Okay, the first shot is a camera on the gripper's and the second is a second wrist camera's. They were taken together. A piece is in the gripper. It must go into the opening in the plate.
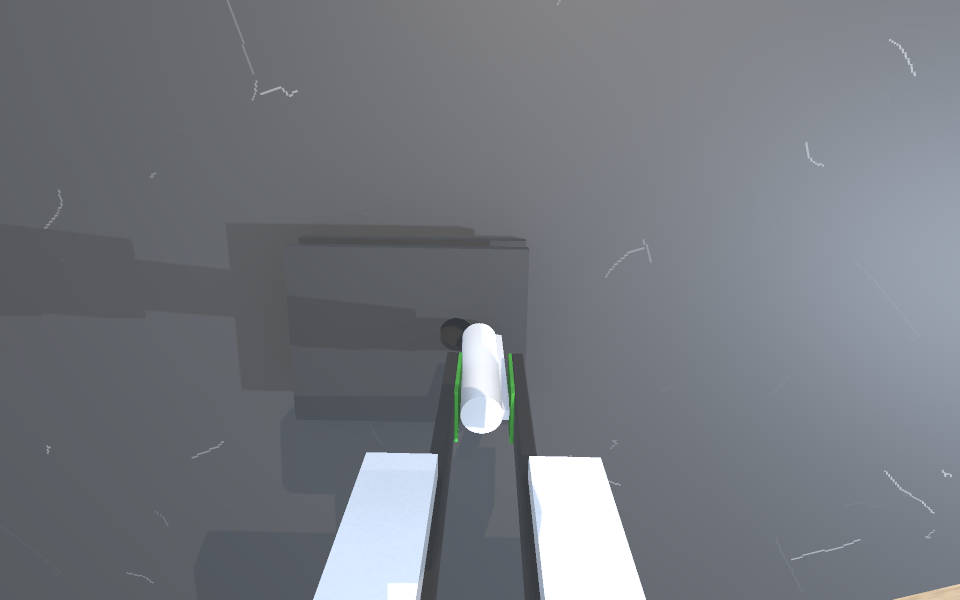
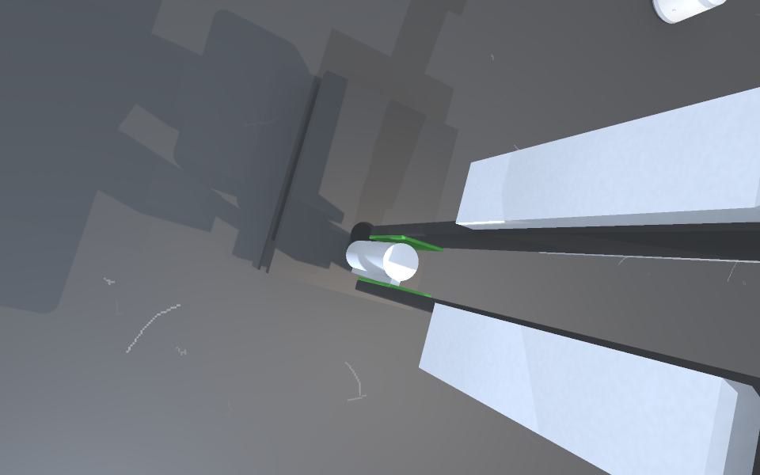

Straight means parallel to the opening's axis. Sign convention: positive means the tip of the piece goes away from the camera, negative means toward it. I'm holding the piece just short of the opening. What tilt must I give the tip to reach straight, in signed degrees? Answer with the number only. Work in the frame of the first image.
6

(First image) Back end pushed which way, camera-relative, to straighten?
Toward the camera.

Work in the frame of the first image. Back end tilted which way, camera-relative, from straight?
Away from the camera.

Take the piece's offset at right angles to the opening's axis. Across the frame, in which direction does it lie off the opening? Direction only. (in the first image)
right

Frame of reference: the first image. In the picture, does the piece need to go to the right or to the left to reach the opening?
It needs to go to the left.

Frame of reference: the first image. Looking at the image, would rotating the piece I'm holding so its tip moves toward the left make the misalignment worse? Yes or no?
Yes
